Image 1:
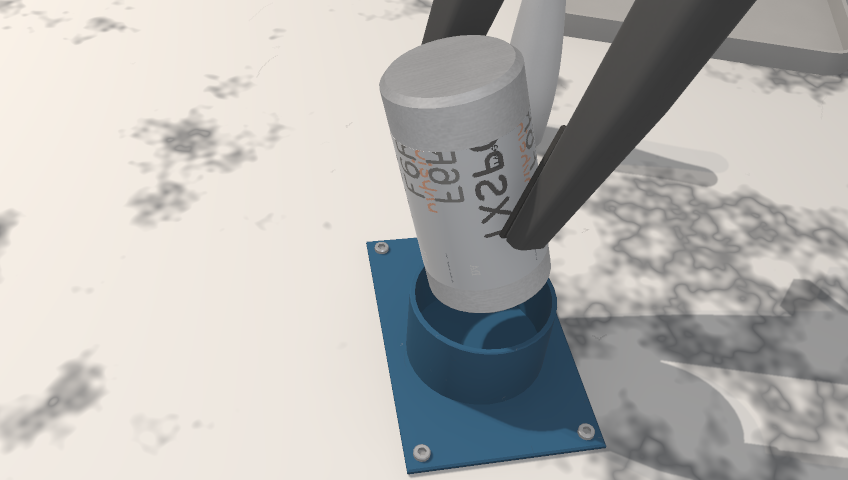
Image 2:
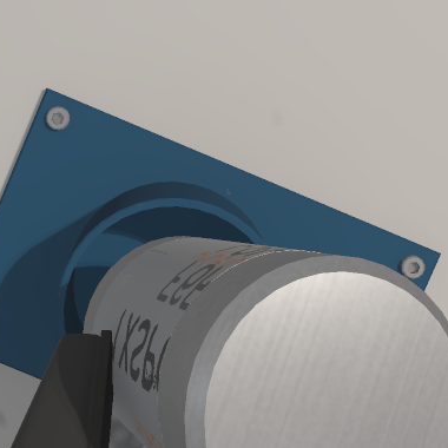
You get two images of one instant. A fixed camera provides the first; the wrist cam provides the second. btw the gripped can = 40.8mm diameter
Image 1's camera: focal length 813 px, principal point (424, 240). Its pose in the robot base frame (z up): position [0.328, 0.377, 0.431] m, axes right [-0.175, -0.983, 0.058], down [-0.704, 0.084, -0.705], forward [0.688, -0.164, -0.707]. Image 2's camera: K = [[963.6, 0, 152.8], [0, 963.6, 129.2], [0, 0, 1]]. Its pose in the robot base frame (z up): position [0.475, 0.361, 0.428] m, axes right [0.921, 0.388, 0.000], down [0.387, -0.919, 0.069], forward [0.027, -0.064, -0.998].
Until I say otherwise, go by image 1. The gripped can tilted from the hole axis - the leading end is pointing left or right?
Right
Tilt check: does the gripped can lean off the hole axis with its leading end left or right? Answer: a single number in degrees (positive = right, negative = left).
16
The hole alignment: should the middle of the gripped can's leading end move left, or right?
Left
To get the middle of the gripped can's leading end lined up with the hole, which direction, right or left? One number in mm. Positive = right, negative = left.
-1.0
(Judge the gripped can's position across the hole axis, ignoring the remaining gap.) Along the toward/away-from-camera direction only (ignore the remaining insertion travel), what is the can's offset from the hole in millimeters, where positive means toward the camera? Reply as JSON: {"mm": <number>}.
{"mm": -2.5}
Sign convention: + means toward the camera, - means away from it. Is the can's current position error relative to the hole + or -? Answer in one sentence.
The error is -.
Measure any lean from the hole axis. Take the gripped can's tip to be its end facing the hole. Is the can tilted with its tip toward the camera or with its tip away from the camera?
It's tilted 5° with its tip toward the camera.
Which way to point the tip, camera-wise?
Away from the camera.
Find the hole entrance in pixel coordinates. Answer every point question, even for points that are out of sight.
(483, 294)
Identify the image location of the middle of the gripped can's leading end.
(489, 274)
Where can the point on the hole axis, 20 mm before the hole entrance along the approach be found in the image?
(490, 252)
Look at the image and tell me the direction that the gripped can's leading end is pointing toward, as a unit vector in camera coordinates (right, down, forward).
[0.19, 0.78, 0.60]
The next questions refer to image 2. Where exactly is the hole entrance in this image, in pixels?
(172, 314)
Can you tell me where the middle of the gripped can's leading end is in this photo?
(178, 335)
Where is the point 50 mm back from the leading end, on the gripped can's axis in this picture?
(265, 378)
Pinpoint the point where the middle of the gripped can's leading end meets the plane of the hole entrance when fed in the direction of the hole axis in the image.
(177, 325)
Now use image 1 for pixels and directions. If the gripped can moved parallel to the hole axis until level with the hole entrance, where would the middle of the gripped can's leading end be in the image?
(487, 289)
